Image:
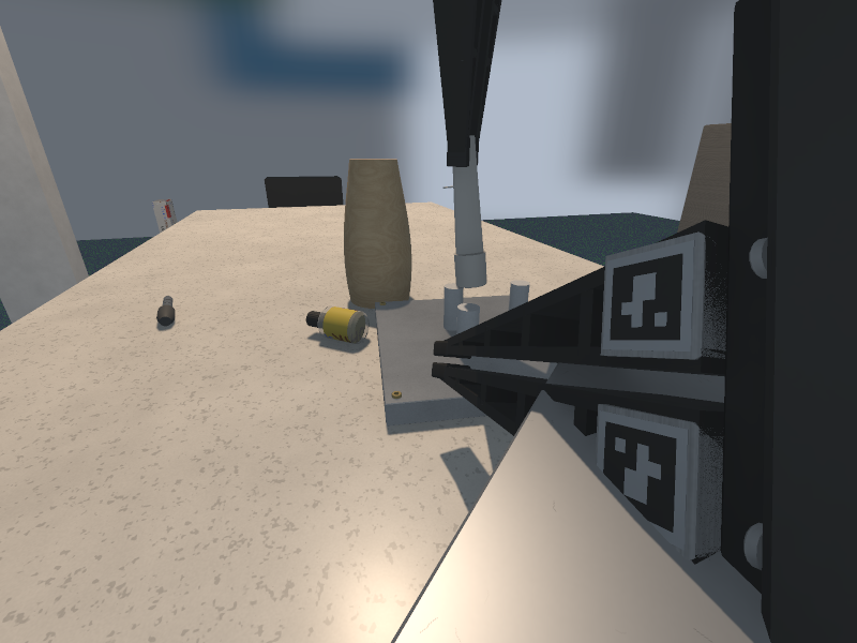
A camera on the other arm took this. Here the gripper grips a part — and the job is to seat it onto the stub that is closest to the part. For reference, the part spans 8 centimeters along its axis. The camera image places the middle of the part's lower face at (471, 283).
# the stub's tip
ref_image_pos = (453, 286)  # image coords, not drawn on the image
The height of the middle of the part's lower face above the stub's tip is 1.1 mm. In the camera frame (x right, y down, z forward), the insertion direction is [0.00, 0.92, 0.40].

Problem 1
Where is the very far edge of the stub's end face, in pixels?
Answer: (454, 283)
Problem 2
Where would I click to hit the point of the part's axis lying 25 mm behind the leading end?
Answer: (469, 241)
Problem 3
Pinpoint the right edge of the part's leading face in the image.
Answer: (486, 282)
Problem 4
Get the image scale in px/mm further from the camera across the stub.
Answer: 0.5
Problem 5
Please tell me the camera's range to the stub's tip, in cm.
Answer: 23.6 cm
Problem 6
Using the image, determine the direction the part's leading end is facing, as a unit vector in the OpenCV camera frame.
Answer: [0.09, 0.93, 0.35]
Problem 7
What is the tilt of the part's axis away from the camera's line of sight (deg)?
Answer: 74
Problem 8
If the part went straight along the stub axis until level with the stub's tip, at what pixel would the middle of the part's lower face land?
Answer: (471, 285)
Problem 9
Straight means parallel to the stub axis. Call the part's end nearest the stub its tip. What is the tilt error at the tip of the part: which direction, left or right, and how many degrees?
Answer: Right, 6°
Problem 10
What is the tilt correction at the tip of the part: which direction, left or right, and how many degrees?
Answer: Left, 6°
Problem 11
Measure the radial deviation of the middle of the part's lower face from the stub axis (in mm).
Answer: 11
